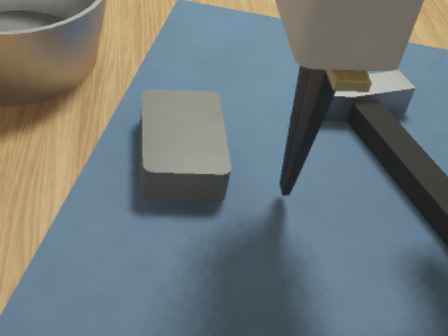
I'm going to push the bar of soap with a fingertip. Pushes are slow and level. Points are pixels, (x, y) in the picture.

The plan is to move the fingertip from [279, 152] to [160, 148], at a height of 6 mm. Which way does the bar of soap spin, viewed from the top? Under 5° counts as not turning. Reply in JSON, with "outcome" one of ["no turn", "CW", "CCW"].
{"outcome": "no turn"}
